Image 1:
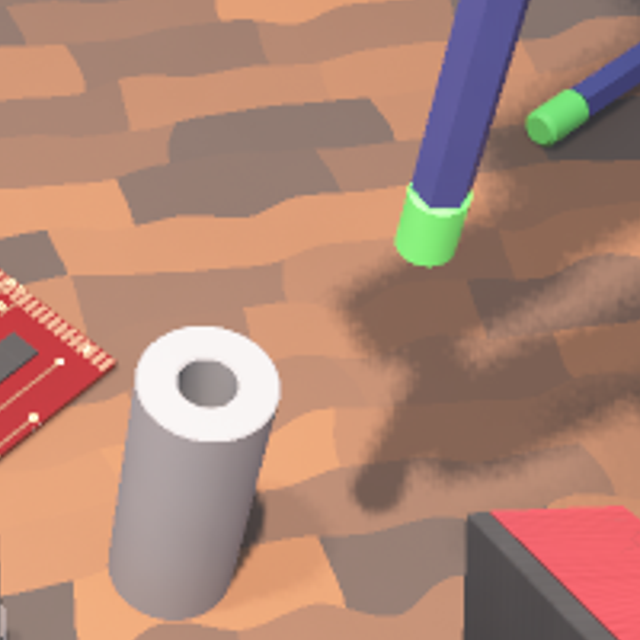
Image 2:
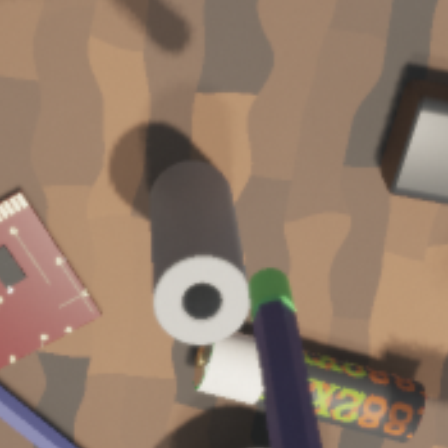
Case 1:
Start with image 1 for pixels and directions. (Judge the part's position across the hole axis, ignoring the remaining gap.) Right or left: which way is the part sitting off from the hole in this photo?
right

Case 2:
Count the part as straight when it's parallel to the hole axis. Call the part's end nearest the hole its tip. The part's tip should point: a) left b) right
a

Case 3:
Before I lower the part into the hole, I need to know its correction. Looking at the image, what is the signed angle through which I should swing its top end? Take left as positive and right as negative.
-2.1°

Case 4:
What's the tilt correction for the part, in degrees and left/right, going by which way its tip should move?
2.1° left
